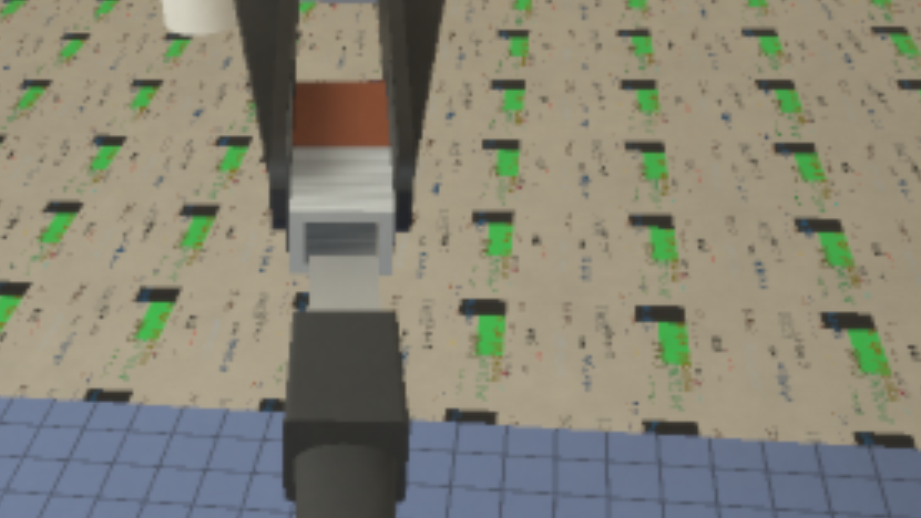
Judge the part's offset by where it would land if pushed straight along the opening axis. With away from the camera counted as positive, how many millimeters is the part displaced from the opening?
1.7 mm
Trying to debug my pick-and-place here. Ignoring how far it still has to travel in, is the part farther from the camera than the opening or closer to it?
Farther
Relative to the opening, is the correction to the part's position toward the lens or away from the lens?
Toward the lens
